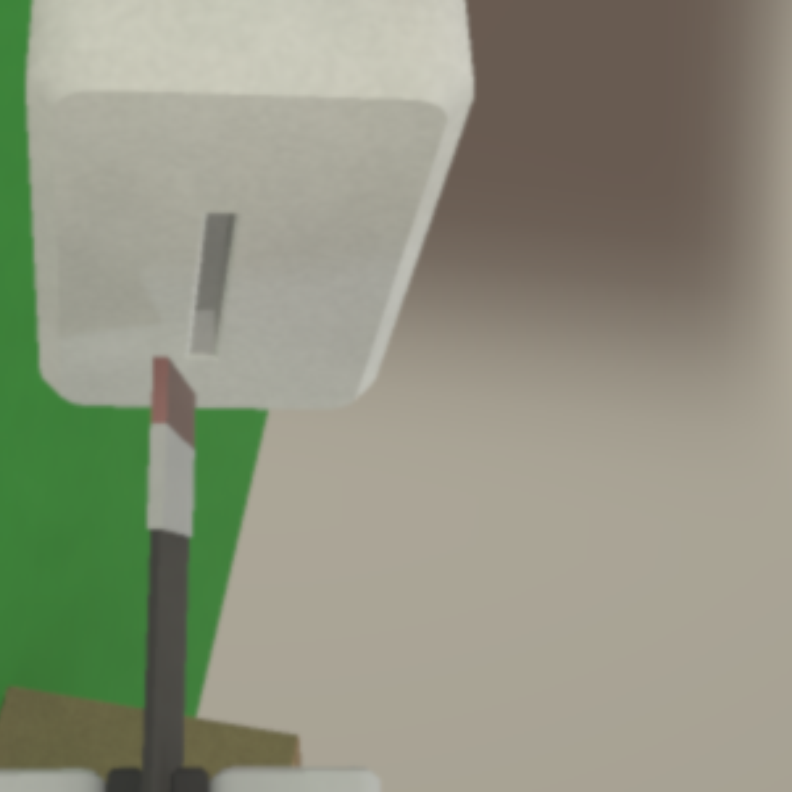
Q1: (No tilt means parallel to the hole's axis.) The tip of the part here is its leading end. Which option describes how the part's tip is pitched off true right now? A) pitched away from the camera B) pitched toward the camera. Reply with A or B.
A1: B

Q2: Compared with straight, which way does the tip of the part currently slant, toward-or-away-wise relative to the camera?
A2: Toward the camera

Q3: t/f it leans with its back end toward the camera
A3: false

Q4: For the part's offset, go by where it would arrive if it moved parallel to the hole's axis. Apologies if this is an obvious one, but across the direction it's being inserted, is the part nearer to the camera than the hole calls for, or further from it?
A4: nearer

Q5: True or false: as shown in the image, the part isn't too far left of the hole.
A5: False

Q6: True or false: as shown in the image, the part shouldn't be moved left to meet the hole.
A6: True
